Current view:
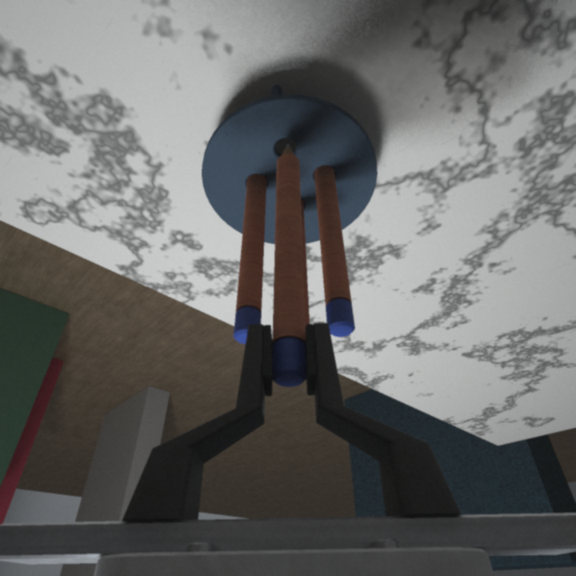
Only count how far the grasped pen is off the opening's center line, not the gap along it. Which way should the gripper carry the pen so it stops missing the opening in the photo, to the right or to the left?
It should carry it to the left.

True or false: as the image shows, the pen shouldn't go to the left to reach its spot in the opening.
False

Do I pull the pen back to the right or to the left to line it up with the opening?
left

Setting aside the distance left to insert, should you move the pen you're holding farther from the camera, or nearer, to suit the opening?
Farther

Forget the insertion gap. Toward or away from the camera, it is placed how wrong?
Too much toward the camera
